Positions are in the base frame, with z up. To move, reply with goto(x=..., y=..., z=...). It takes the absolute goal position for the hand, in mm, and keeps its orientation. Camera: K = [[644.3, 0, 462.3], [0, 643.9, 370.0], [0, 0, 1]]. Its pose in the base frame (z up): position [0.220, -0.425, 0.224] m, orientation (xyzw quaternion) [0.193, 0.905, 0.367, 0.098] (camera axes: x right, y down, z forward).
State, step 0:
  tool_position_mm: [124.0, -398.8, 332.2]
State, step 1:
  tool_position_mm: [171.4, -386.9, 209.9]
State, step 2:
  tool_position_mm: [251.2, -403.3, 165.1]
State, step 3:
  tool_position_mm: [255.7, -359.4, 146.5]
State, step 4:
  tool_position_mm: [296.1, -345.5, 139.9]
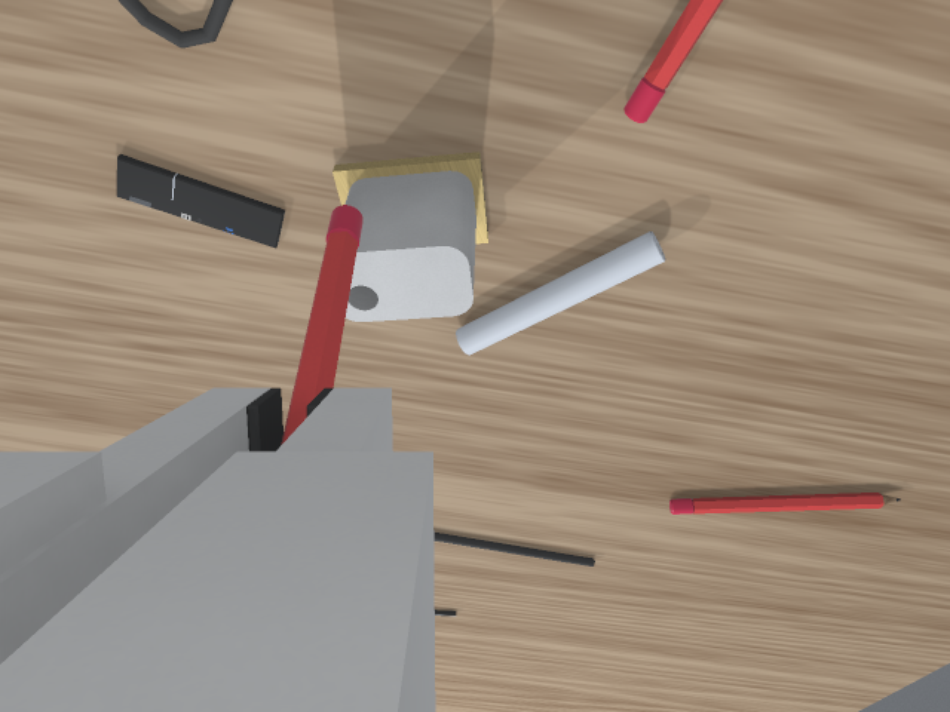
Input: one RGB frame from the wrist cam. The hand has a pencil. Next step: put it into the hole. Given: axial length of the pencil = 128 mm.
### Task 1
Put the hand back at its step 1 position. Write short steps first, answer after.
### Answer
Now at [296.1, -345.5, 139.9]
Move by [-124.7, -41.4, 70.0]
x: 296.1 - 124.7 = 171.4
y: -345.5 - 41.4 = -386.9
z: 139.9 + 70.0 = 209.9
So: goto(x=171.4, y=-386.9, z=209.9)
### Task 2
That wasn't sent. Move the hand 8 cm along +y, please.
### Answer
goto(x=296.1, y=-265.5, z=139.9)
